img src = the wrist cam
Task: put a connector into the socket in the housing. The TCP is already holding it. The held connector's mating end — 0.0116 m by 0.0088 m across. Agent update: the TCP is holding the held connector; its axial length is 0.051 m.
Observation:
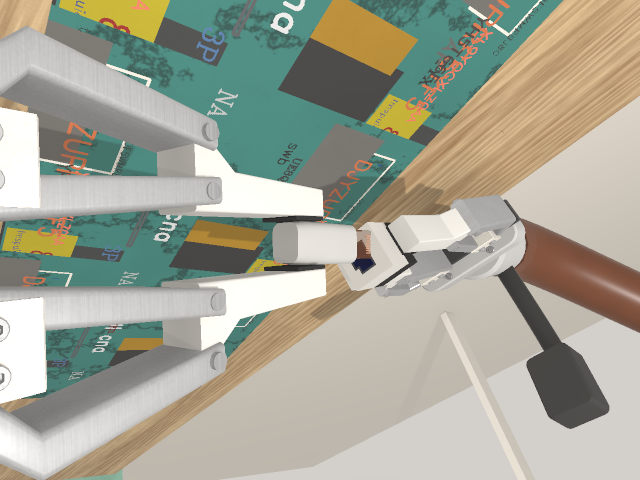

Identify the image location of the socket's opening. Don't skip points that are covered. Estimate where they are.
(361, 256)
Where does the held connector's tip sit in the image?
(364, 244)
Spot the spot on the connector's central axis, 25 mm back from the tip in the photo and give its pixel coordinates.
(329, 244)
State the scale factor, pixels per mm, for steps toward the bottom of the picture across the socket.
2.2
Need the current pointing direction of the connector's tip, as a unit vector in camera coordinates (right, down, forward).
[0.60, 0.02, 0.80]
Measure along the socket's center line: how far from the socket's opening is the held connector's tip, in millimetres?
15 mm
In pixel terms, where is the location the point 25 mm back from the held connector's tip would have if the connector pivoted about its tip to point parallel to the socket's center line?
(330, 246)
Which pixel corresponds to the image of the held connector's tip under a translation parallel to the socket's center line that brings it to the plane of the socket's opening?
(381, 244)
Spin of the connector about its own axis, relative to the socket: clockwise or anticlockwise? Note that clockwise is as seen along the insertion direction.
Clockwise
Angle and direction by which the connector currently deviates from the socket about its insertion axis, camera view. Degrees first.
32° clockwise
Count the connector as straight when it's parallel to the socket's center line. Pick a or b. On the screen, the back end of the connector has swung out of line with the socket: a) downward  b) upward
b
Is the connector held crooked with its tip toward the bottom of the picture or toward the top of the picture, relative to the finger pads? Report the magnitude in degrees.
2 degrees down
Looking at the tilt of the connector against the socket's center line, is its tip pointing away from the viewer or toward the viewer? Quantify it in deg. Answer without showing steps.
1 degree toward
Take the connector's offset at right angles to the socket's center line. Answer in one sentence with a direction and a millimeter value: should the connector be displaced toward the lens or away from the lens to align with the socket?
It should be displaced 11 mm away from the lens.
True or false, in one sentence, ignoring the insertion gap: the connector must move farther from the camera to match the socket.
True, it must move farther from the camera.
